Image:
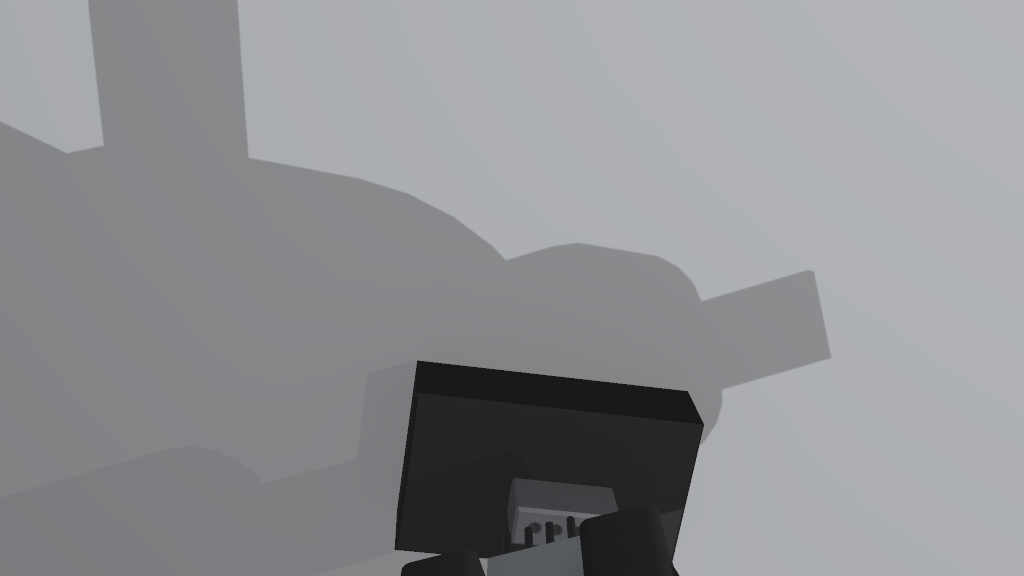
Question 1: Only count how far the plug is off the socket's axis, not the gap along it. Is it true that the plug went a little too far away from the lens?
No

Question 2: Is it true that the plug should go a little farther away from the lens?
Yes

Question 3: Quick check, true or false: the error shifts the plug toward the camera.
True

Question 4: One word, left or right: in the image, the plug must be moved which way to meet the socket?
right

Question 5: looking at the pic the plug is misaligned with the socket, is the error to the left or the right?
to the left

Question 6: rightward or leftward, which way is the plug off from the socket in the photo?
leftward

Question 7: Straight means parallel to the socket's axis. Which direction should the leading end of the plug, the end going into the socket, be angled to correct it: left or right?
left

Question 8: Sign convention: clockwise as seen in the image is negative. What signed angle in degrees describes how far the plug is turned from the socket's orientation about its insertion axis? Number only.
25
